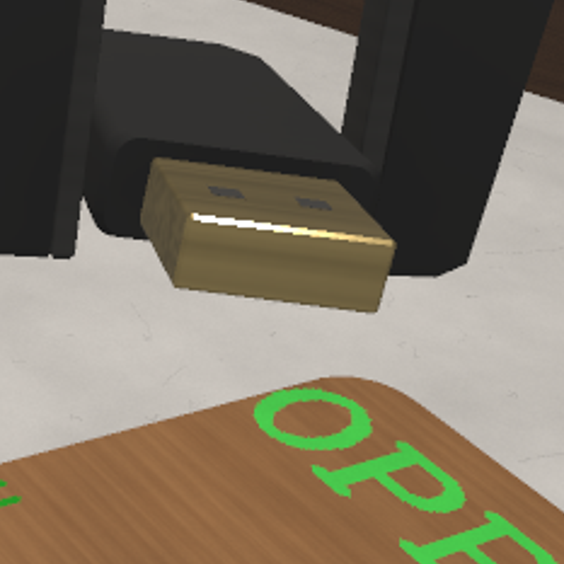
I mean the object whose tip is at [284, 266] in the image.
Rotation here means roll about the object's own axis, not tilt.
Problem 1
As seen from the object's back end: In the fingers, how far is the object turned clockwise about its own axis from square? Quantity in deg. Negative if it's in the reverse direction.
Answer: -4

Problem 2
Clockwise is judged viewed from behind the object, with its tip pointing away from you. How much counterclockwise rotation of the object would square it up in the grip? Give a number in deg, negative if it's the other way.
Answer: -4

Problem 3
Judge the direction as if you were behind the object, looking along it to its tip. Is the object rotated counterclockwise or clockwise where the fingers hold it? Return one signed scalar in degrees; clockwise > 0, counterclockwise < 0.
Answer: -4

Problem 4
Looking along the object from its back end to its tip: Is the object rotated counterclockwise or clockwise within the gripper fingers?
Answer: counterclockwise
